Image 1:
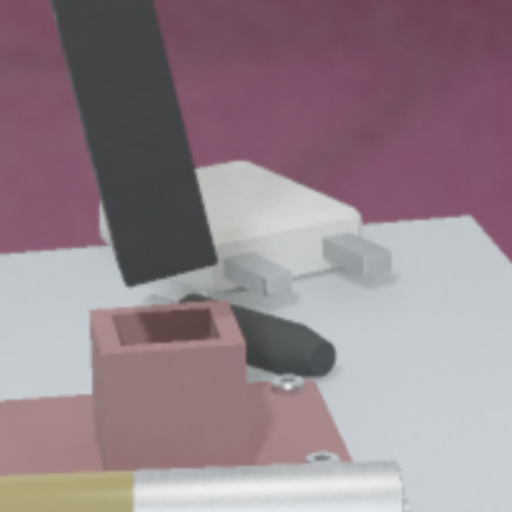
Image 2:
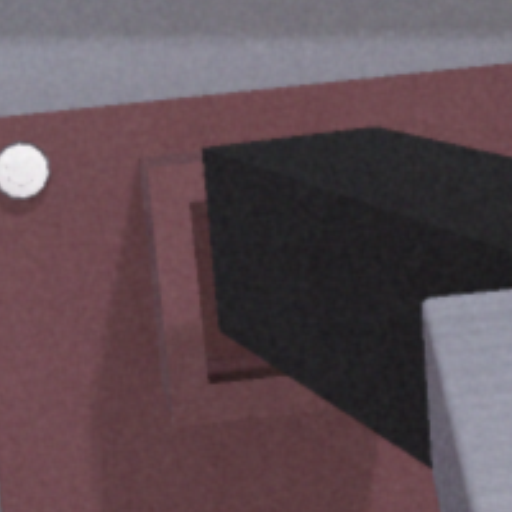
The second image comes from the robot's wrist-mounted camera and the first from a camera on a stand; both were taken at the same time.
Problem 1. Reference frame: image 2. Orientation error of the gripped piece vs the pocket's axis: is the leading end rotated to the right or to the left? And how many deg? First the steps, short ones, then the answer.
Leading end at x=295, y=226
30 mm back along its center line: x=430, y=282
If it were straight, that would be at x=345, y=260
The difference has a component of 86.6 px to the right
At about 14.36 px/mm, that's 86.6 / 14.36 = 6.0 mm
Its tail end leans asin(6.0 / 30) = 12° that way, so its leading end points to the left
Answer: left, 12 degrees
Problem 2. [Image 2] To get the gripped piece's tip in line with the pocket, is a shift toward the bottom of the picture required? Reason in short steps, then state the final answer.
Leading end at x=295, y=226, pocket at x=289, y=283
Gap along the axis ≈ 12.1 mm
Pushed straight in, it lands at x=280, y=216
Its miss has a component of 66.7 px toward the top of the picture
Scale that way ≈ 11.19 px/mm
Offset = 66.7 / 11.19 = 6.0 mm
Answer: yes
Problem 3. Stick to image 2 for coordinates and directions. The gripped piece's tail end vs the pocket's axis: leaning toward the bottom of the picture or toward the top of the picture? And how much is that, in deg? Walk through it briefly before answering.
Leading end at x=295, y=226
30 mm back along its center line: x=430, y=282
If it were straight, that would be at x=345, y=260
The difference has a component of 23.2 px toward the bottom of the picture
At about 14.54 px/mm, that's 23.2 / 14.54 = 1.6 mm
Its tail end leans asin(1.6 / 30) = 3° that way, so its leading end points toward the top of the picture
Answer: down, 3 degrees
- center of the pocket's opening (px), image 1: x=165, y=326
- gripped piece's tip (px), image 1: x=168, y=266
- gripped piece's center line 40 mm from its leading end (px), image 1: x=107, y=29
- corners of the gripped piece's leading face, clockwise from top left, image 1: x=121, y=268, x=205, y=245, x=215, y=265, x=129, y=288
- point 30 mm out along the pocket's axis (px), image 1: x=158, y=149
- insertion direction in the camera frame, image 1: [0.04, 0.97, 0.24]
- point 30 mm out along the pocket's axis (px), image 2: x=333, y=325
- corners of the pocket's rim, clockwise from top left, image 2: x=189, y=202, x=368, y=182, x=389, y=364, x=208, y=384
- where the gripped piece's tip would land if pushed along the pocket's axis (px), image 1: x=170, y=338
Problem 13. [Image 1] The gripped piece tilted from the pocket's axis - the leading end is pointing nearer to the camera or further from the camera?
nearer
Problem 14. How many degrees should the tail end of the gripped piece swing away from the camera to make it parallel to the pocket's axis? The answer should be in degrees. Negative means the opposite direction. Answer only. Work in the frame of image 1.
-3
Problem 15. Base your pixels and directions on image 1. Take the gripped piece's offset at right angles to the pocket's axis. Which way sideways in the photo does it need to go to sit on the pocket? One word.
left
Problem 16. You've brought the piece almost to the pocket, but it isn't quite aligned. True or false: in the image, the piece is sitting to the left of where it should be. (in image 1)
False
